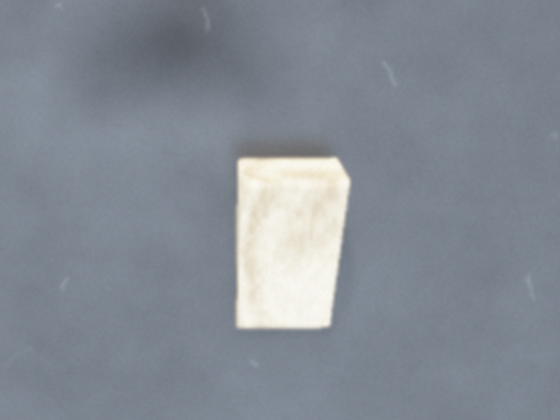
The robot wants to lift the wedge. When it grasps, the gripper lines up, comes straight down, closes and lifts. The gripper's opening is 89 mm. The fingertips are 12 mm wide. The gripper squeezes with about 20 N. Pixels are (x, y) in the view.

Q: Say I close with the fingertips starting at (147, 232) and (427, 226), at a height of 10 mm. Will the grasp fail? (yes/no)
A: no
